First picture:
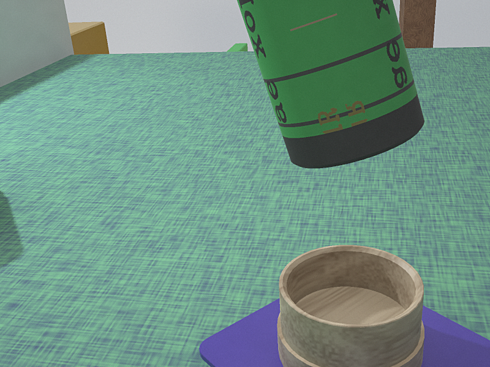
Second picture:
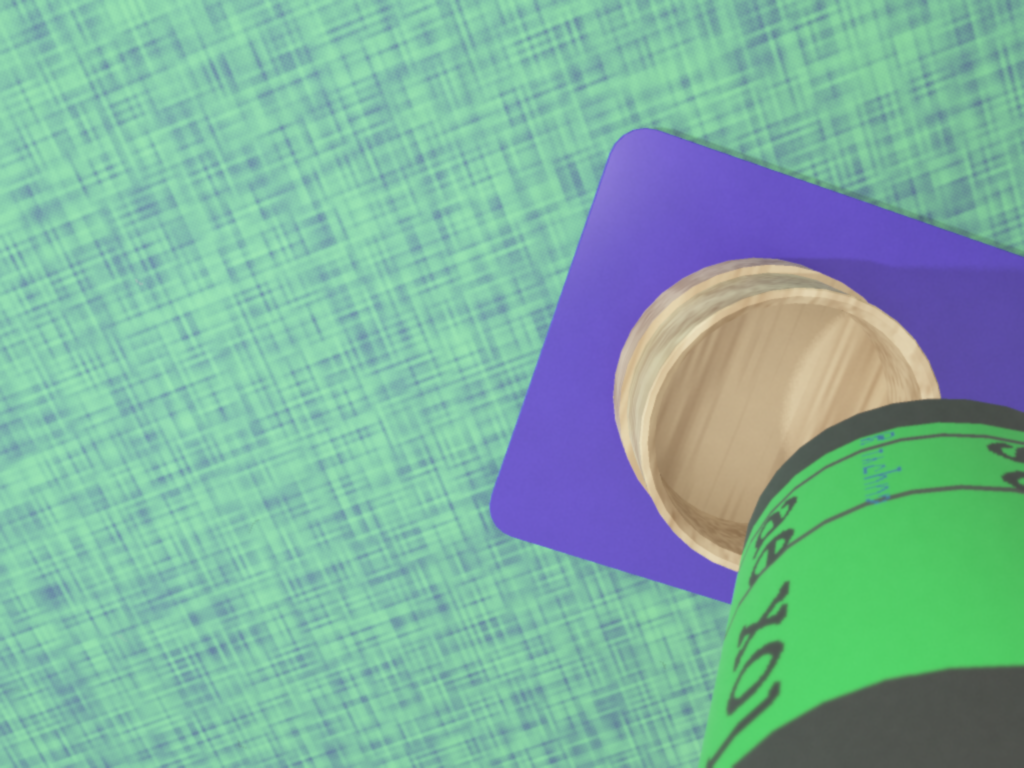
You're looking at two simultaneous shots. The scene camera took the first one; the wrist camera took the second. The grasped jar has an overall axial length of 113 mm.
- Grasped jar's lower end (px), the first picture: [356, 143]
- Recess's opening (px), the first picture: [349, 281]
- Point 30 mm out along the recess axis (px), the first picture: [350, 230]
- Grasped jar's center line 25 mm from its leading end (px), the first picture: [341, 91]
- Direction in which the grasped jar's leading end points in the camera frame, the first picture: [0.33, 0.91, 0.25]
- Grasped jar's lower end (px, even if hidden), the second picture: [937, 577]
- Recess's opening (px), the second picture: [791, 438]
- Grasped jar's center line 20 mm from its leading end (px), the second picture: [951, 638]
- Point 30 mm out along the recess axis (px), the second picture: [832, 481]
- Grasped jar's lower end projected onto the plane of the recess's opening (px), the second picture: [800, 438]
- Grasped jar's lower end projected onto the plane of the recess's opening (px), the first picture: [354, 282]

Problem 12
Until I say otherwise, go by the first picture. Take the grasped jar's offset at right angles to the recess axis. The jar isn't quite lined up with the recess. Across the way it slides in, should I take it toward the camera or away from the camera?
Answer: away

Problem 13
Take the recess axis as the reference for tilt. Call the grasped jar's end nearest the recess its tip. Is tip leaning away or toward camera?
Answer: toward

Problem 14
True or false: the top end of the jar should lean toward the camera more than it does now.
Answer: True

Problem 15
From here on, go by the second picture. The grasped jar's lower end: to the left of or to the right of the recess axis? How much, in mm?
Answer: Right, 2.2 mm

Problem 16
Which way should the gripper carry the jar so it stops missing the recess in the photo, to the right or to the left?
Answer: It should carry it to the left.
